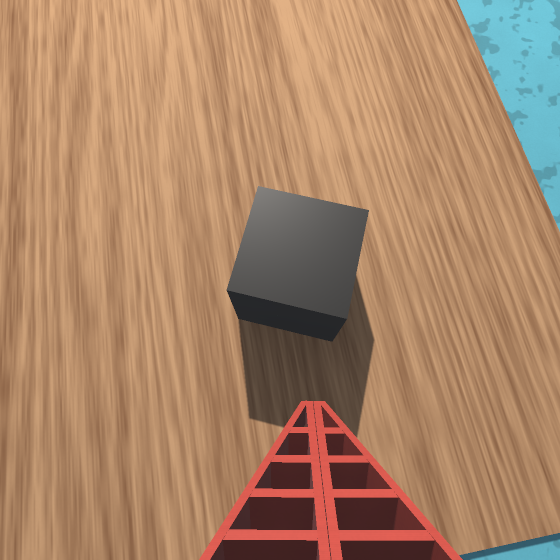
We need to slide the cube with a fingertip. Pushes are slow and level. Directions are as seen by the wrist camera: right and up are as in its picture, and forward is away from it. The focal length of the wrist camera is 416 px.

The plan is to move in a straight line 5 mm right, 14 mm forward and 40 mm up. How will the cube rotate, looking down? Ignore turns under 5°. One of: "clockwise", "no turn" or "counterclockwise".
counterclockwise
